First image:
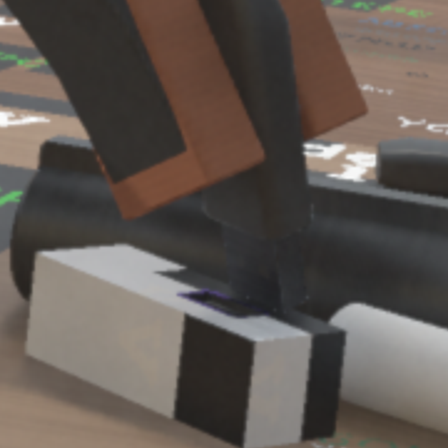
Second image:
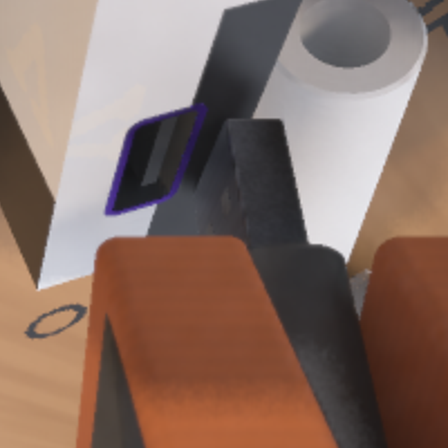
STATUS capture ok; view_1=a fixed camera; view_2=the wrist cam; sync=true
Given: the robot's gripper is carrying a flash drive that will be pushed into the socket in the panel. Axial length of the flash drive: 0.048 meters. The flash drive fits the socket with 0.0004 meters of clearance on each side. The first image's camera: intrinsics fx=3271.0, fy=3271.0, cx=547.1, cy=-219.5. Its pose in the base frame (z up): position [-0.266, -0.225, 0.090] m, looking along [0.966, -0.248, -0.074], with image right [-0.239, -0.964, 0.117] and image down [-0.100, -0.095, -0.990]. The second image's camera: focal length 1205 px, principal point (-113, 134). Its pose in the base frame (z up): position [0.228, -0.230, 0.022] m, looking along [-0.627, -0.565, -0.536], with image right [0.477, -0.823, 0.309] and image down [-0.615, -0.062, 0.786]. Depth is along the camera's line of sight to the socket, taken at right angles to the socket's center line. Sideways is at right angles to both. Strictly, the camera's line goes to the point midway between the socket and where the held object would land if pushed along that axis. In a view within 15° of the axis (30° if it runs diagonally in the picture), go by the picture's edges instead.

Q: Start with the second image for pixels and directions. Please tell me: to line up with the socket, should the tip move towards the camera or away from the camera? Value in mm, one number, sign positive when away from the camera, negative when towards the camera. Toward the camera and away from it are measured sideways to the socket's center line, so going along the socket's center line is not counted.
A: -4.2
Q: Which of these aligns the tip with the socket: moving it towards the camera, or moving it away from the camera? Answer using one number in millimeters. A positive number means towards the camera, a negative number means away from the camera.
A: 4.2
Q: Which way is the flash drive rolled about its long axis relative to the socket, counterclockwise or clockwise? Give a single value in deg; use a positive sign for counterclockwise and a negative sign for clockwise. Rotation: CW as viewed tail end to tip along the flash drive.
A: 0
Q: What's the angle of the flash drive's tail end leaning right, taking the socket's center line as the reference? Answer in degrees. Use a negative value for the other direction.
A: -17
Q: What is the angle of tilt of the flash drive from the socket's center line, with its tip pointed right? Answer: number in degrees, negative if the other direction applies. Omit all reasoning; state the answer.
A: 17
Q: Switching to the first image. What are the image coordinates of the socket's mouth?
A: (222, 304)
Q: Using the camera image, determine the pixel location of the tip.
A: (268, 296)
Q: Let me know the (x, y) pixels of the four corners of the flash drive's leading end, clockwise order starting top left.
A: (229, 290), (254, 278), (308, 301), (283, 314)
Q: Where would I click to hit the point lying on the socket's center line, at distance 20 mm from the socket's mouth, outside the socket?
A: (238, 163)
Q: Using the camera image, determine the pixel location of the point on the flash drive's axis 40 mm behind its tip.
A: (234, 32)
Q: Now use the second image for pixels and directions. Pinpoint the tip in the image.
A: (235, 157)
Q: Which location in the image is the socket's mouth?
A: (153, 163)
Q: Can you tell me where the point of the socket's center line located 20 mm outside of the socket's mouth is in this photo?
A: (274, 389)
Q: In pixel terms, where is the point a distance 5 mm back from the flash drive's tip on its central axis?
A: (245, 211)
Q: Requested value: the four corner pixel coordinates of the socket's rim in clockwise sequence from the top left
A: (135, 126), (199, 108), (168, 196), (110, 213)
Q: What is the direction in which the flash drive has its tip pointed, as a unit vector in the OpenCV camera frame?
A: [0.00, -0.84, 0.54]
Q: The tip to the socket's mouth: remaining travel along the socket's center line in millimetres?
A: 0.9 mm
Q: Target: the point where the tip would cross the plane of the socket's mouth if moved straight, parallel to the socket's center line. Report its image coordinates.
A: (230, 148)
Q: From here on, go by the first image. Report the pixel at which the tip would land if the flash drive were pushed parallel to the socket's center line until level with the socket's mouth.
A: (268, 302)
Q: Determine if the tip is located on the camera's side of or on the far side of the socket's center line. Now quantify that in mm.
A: far side, 3.7 mm
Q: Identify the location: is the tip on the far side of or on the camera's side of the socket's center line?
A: far side
